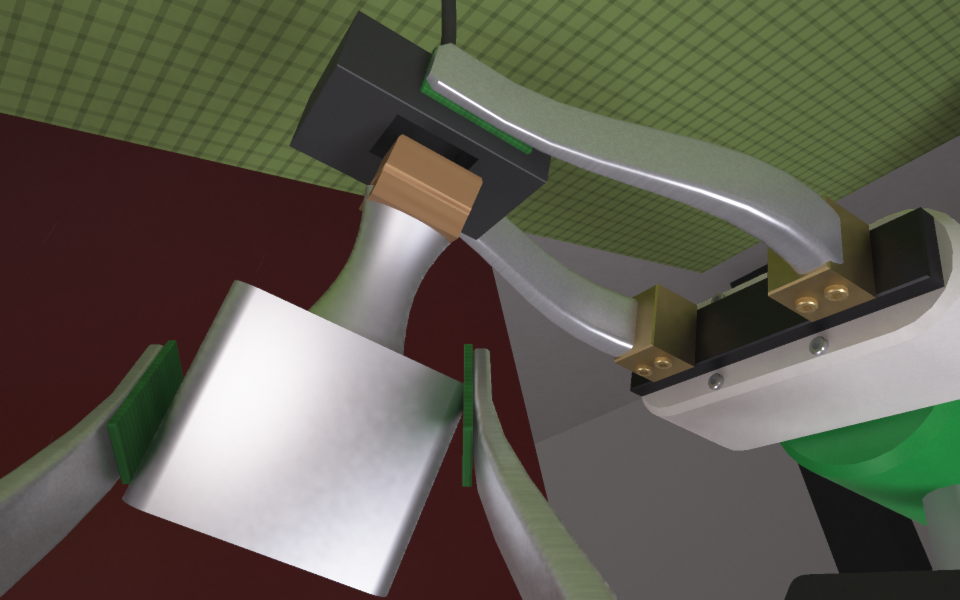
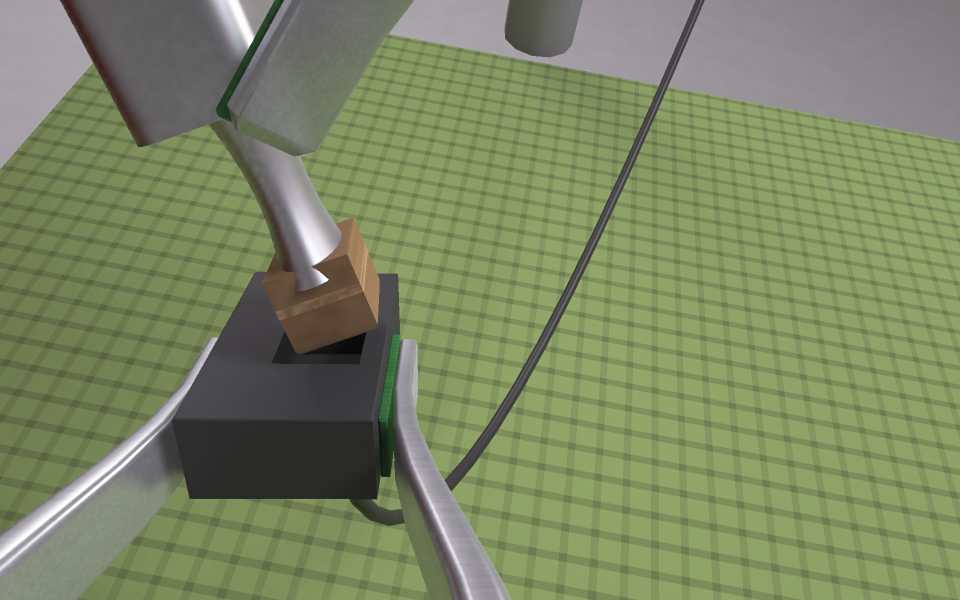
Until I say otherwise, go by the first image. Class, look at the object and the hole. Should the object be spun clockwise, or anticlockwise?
clockwise
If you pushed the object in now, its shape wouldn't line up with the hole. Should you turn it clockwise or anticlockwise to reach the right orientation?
Turn it clockwise.
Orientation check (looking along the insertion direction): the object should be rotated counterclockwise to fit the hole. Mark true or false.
False
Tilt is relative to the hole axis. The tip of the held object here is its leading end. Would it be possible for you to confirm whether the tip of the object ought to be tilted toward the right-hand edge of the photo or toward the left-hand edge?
It ought to be tilted toward the left-hand edge.
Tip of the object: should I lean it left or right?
Left.
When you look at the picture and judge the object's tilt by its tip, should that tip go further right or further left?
The tip should go further left.
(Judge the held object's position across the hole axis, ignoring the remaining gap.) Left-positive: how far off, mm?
-3 mm
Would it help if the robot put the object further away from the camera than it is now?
Yes
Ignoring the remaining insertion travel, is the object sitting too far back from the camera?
No.
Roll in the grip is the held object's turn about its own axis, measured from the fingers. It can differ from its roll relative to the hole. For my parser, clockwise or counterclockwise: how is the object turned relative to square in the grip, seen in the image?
clockwise
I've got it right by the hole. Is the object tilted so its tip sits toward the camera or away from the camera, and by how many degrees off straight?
Tip toward the camera, 17°
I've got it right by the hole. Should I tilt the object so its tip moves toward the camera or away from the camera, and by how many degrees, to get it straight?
Tip away from the camera, 17°
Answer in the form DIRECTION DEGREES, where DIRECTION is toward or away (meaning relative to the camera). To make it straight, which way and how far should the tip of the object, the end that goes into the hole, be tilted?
away 17
